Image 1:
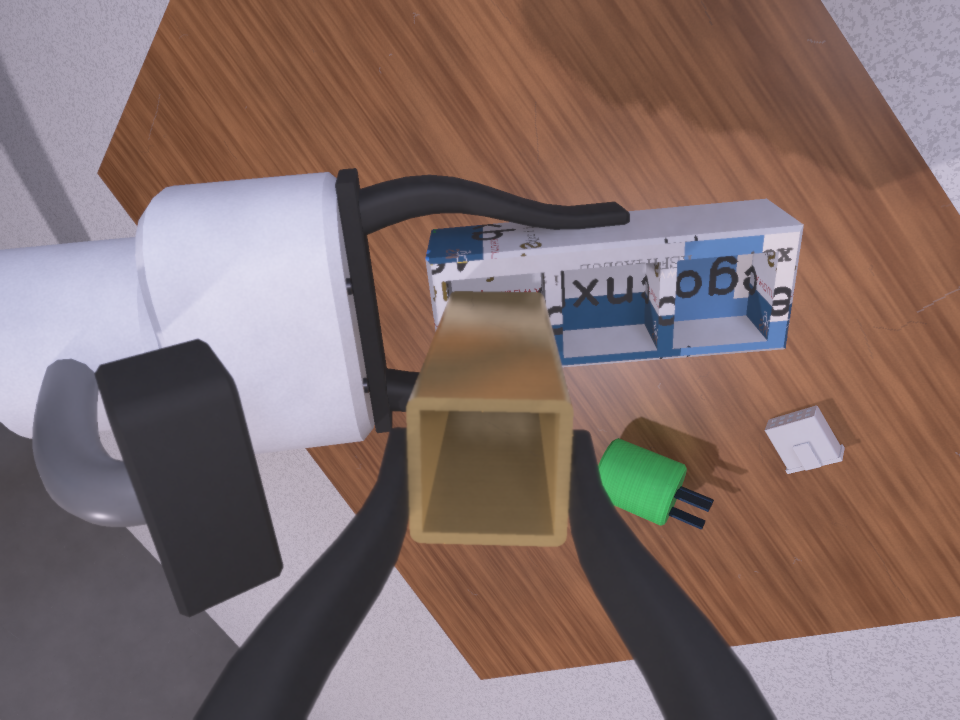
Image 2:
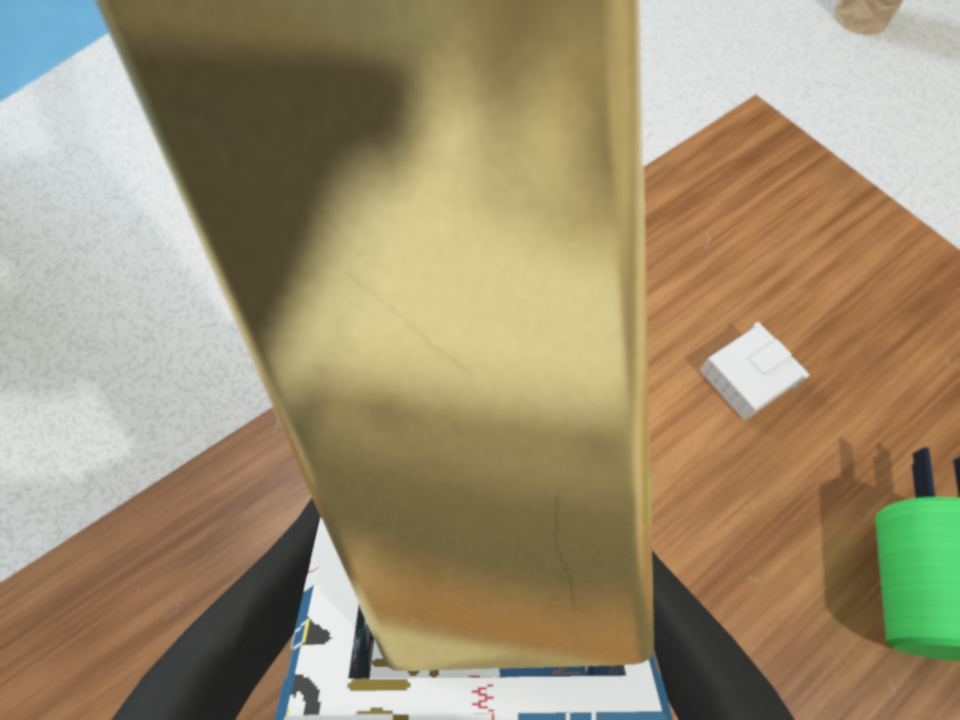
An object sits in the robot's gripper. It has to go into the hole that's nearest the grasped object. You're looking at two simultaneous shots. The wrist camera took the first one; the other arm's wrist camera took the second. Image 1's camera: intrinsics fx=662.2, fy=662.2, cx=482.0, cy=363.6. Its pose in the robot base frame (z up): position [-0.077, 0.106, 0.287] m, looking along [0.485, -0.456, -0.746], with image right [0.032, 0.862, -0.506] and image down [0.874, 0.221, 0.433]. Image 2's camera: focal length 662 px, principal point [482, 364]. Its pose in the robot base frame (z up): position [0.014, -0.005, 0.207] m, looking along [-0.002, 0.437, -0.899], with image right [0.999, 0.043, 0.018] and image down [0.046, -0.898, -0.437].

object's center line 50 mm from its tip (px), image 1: [493, 391]
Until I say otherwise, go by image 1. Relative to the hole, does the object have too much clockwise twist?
Yes.
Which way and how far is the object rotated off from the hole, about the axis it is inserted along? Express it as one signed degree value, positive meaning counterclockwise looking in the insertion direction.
-6°
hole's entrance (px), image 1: [498, 321]
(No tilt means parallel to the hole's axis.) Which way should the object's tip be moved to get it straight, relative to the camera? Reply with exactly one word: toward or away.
toward
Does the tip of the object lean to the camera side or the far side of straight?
It leans to the far side, by 11°.
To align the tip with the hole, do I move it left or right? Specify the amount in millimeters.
right, 1 mm
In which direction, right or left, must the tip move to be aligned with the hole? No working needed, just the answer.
right
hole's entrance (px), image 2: [483, 564]
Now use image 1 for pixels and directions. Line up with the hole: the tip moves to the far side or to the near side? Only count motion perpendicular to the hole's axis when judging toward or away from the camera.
near side
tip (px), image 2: [517, 554]
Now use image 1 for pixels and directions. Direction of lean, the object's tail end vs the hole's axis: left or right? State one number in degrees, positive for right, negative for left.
-1
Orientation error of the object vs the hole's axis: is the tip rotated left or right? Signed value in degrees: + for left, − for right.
-1
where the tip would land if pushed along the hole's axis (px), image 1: [495, 332]
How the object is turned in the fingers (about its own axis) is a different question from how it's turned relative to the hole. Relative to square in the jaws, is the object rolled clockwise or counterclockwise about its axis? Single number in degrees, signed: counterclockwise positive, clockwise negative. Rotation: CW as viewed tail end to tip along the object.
0
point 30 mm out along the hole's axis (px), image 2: [494, 374]
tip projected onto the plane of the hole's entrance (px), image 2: [515, 572]
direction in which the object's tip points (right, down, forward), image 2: [0.16, 0.81, 0.57]
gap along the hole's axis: 3 mm
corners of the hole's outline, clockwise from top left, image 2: [376, 481], [582, 481], [626, 676], [347, 678]
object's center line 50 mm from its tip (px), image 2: [439, 165]
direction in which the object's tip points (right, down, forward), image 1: [0.03, -0.31, 0.95]
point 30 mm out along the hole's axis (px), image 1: [501, 366]
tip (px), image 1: [496, 337]
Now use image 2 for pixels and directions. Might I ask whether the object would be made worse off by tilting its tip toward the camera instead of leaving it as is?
No
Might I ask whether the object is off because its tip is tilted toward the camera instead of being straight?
No
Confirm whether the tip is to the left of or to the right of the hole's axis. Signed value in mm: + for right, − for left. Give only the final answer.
4
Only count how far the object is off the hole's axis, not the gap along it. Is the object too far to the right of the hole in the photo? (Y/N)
Y
